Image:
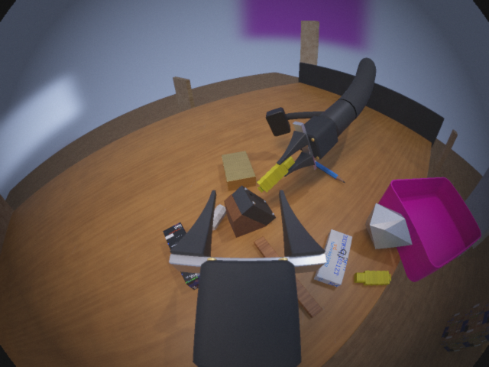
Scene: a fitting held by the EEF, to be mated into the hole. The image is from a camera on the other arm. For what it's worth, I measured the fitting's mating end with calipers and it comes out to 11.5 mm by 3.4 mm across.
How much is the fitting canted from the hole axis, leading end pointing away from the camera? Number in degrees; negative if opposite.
-11
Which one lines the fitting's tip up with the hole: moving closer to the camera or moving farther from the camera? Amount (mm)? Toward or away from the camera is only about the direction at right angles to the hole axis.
Hard to tell from this view: somewhere between 15.0 mm closer and 9.0 mm farther. I'd look again from closer, or from another side.
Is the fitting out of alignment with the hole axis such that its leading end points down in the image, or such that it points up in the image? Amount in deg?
Down, 1 deg
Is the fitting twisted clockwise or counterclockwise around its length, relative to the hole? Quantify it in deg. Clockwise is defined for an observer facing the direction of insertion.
Unclear from this view: probably between 38 deg clockwise and 19 deg counterclockwise. I'd look again from closer, or from another side.
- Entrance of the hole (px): [251, 195]
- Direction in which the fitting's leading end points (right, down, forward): [-0.73, 0.69, 0.04]
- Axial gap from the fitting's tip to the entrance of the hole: 12.8 mm
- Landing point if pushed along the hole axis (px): [252, 196]
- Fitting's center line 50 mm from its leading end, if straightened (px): [285, 166]
